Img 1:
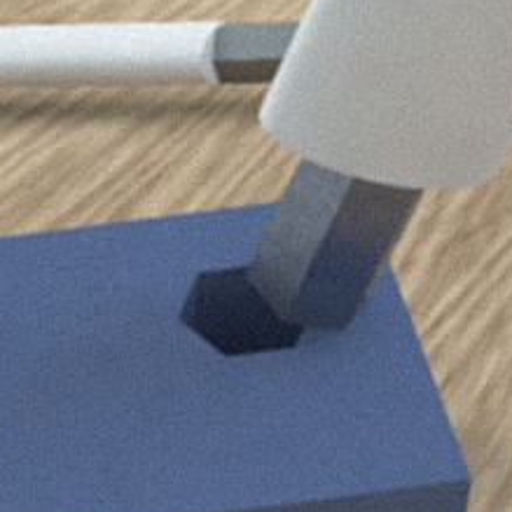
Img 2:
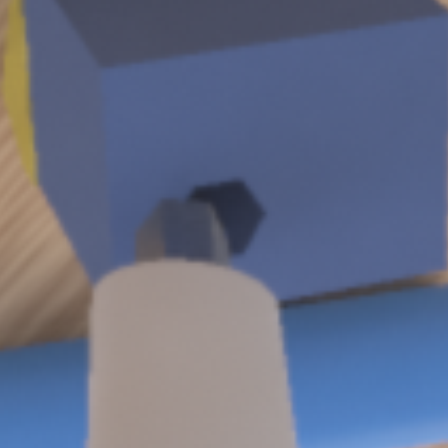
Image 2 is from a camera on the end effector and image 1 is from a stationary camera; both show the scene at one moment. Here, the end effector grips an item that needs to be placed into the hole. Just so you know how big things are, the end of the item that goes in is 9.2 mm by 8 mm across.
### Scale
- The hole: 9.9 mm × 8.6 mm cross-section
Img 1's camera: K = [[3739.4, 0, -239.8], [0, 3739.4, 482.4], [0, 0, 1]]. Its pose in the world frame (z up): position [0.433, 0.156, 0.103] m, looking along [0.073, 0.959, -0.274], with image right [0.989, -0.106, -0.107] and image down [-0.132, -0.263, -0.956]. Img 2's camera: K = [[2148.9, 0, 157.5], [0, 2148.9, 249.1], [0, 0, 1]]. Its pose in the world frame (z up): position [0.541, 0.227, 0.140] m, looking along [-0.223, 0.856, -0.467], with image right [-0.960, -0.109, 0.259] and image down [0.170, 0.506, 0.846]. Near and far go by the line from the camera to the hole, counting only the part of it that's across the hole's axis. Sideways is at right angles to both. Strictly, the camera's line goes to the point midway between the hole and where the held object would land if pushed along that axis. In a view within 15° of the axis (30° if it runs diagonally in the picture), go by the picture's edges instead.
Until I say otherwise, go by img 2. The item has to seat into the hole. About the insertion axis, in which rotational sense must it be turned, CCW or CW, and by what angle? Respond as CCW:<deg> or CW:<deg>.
CCW:9

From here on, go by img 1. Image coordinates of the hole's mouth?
(246, 309)

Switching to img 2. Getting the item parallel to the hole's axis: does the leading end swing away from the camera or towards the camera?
Towards

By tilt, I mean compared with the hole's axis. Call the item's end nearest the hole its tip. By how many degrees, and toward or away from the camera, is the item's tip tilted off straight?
10 degrees, away from the camera.

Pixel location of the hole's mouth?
(218, 221)

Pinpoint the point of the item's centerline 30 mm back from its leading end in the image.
(189, 384)

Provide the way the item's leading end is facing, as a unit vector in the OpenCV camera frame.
[-0.01, -0.43, 0.90]

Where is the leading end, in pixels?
(181, 235)

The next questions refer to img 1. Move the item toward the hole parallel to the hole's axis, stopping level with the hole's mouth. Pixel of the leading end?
(305, 300)

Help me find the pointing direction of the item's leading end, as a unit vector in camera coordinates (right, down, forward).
[-0.23, 0.64, 0.73]

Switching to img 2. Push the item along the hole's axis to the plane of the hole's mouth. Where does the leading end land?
(177, 229)

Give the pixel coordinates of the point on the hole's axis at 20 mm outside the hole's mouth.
(285, 318)

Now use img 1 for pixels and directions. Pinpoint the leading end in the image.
(306, 287)

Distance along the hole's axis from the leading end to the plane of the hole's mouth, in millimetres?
1.3 mm

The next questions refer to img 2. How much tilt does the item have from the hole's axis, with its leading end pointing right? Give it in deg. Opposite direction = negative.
12

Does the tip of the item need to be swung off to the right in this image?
No.

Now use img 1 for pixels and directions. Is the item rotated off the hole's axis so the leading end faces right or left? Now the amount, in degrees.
Left, 16°

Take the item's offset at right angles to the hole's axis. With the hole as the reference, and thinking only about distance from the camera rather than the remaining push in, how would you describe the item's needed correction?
Closer to the camera

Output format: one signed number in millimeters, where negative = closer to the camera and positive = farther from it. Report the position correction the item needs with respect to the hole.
-1.4
